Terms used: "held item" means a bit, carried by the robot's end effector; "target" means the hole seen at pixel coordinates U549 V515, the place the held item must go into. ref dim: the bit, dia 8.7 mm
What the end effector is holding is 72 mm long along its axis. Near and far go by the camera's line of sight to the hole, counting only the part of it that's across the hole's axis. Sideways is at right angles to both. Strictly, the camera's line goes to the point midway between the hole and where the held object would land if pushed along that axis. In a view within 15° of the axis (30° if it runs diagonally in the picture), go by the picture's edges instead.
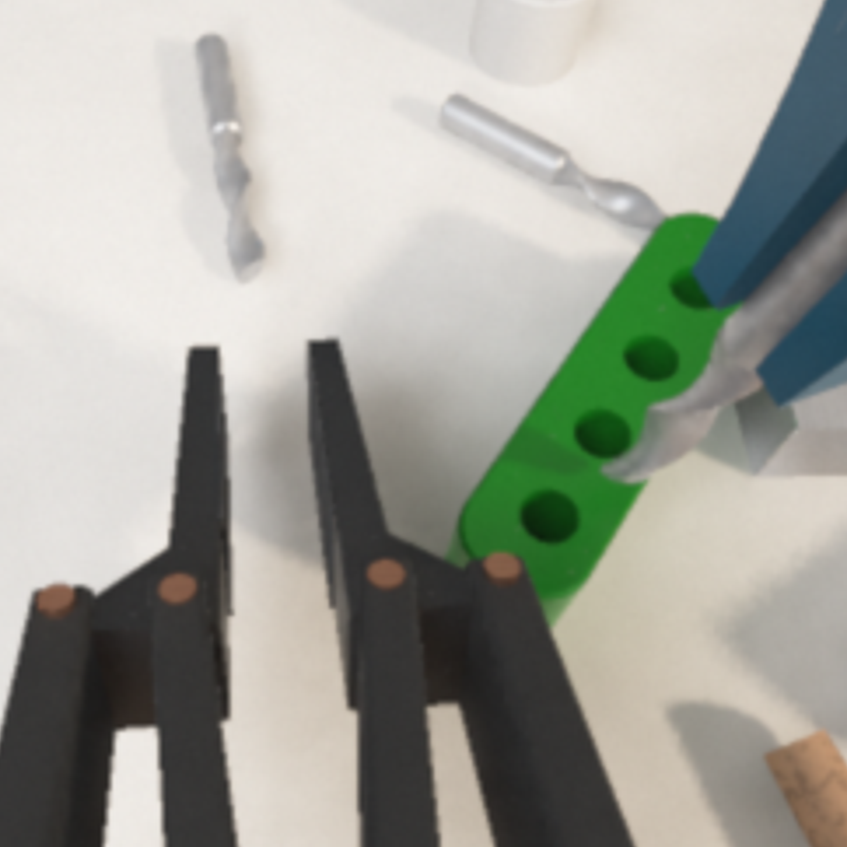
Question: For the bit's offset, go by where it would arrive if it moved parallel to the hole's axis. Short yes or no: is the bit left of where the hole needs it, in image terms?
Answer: No
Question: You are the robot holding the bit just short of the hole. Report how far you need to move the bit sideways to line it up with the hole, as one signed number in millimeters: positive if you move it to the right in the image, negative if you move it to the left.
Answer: -6.8 mm
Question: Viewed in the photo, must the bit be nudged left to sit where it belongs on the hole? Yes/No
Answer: Yes
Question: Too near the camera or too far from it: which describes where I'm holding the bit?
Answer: Too far from it.
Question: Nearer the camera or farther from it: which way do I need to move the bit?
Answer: Nearer the camera.
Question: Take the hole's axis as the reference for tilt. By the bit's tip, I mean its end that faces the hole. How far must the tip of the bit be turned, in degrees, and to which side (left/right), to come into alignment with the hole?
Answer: 6 degrees, right
